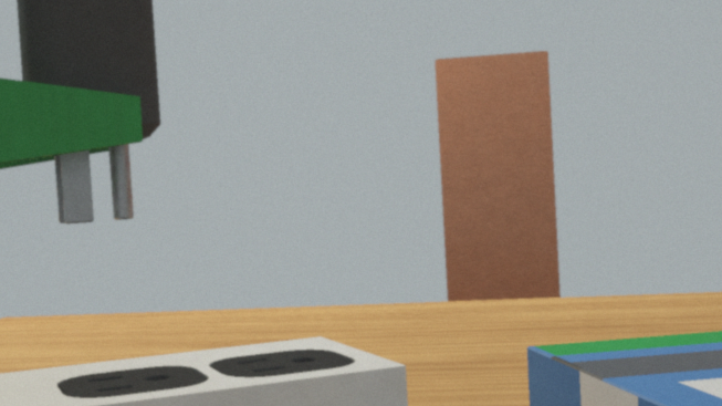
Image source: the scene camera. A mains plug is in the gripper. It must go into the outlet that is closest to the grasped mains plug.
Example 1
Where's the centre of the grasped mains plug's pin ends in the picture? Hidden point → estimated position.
(98, 221)

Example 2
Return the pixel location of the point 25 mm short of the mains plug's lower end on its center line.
(91, 113)

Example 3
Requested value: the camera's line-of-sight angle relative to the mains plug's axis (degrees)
89.1

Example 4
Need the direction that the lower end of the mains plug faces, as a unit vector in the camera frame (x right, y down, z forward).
[0.07, 1.00, 0.02]

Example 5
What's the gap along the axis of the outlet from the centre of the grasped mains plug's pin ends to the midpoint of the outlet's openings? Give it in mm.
37.4 mm

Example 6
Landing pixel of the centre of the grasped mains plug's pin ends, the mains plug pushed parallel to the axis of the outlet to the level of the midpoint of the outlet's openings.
(108, 381)
